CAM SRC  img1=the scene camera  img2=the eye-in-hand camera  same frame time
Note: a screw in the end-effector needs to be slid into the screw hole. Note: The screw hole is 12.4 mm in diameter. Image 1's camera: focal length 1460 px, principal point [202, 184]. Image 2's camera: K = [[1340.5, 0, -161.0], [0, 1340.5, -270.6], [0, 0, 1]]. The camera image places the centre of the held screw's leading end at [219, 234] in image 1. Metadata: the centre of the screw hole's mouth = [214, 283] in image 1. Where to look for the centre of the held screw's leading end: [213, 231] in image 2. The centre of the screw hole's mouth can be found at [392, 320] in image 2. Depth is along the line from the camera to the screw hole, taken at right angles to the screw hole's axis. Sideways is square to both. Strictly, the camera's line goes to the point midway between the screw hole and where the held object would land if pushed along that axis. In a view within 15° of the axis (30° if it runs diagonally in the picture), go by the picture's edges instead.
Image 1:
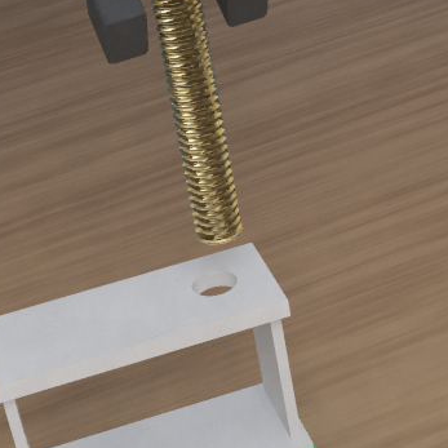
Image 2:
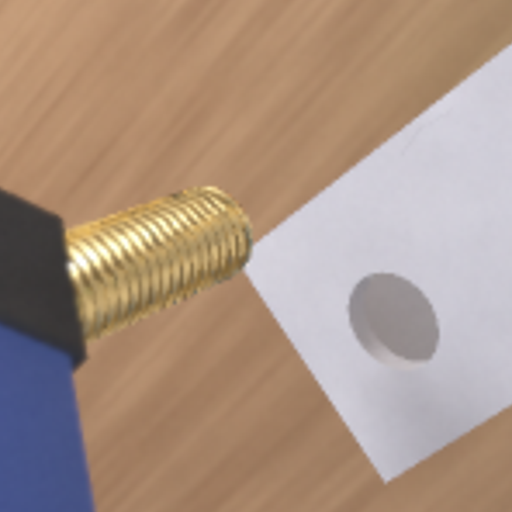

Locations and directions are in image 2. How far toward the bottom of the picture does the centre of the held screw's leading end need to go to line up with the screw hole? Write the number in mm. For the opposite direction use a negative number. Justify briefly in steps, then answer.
Tip at [213, 231], screw hole at [392, 320]
Gap along the axis ≈ 25.1 mm
Pushed straight in, it lands at [303, 204]
Its miss has a component of 141.4 px toward the top of the picture
Scale that way ≈ 8.05 px/mm
Offset = 141.4 / 8.05 = 17.6 mm
So: +17.6

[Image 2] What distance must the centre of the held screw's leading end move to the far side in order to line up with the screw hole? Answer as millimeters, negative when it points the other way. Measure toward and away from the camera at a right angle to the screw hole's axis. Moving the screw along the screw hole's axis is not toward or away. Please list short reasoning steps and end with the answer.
Image 2: tip at [213, 231], screw hole at [392, 320]
Image 1: tip at [219, 234], screw hole at [214, 283]
Let g be the gap along the axis, d the offset away from image 2's camera, and s the offset downward in image 2
s ≈ -17.6 mm
In image 2 it looks 14.2 mm out along the axis: 0.46 g + 0.88 d + 0.08 s = 14.2
In image 1 it looks 11.8 mm out along the axis: 0.85 g - 0.03 d + 0.53 s = 11.8
Solving: g = 25.0 mm, d = 4.7 mm
So: -4.7
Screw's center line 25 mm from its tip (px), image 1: [203, 144]
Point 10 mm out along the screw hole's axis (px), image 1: [208, 251]
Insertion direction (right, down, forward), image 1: [0.17, 0.87, 0.47]
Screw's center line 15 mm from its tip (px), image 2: [152, 255]
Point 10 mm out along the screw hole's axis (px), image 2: [360, 336]
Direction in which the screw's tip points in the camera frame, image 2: [0.70, 0.07, 0.71]
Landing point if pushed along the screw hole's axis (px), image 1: [235, 316]
